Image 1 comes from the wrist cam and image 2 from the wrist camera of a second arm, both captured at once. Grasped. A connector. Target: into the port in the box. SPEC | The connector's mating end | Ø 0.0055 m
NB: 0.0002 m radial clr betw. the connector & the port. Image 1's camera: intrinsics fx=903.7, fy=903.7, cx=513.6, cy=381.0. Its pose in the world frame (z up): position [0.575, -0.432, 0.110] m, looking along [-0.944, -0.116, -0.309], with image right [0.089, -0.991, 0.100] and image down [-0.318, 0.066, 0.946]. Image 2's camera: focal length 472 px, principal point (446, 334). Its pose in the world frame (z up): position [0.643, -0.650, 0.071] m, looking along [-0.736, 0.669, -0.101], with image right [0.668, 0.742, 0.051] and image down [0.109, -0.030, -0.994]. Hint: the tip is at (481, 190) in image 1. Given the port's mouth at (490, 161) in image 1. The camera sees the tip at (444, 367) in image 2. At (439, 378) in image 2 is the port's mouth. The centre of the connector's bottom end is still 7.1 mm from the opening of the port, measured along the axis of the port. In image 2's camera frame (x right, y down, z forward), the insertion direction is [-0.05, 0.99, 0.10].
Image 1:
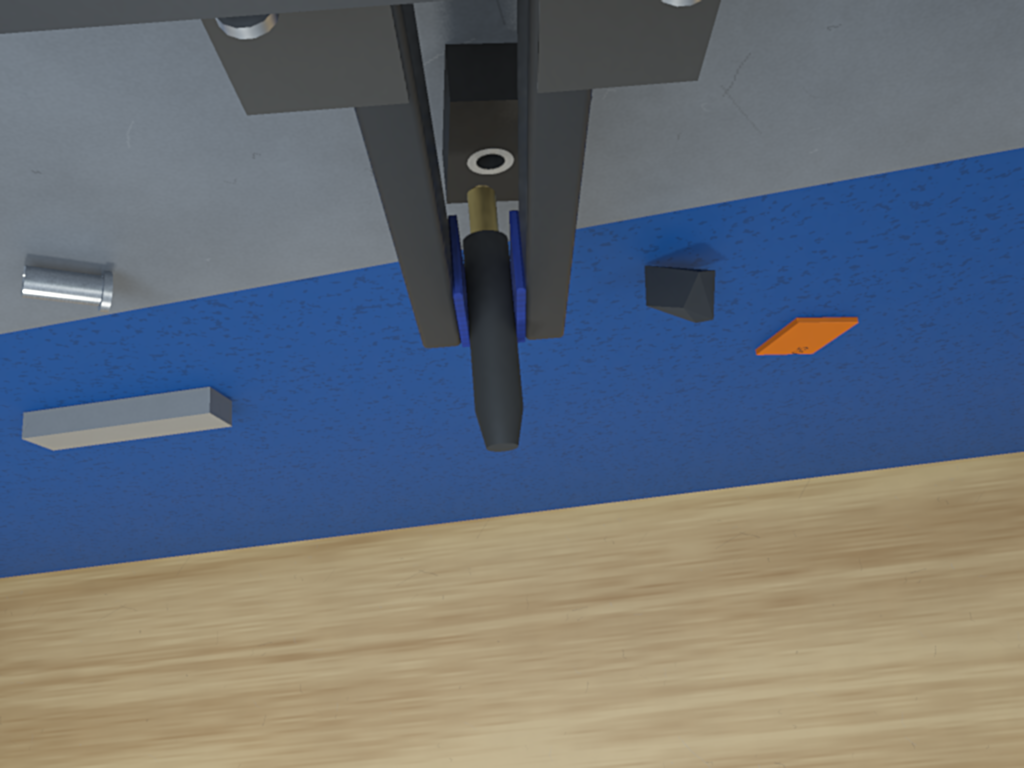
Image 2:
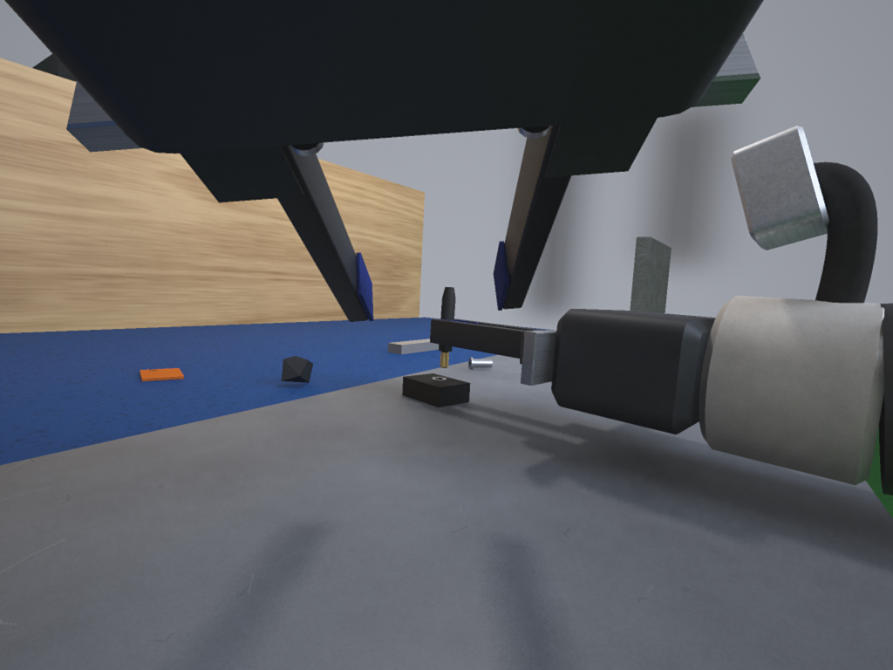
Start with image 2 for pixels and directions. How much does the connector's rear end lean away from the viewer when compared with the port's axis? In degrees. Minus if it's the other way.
0
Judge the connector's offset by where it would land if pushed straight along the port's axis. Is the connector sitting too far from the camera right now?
Yes
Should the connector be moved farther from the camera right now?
No
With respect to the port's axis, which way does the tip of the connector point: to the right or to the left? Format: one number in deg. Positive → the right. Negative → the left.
-1
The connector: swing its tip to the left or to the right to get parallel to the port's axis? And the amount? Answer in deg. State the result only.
1° right
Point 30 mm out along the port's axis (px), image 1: (505, 300)
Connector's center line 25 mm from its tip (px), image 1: (490, 308)
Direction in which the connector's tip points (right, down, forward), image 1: [-0.08, -0.94, 0.32]
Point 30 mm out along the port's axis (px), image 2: (441, 332)
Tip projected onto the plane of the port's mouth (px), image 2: (443, 378)
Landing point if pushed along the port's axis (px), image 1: (477, 158)
